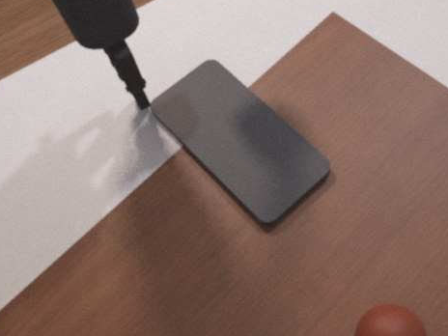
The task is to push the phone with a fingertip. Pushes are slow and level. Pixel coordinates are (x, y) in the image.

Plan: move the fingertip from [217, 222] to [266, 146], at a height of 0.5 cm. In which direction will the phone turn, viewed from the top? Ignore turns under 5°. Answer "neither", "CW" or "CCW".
CCW
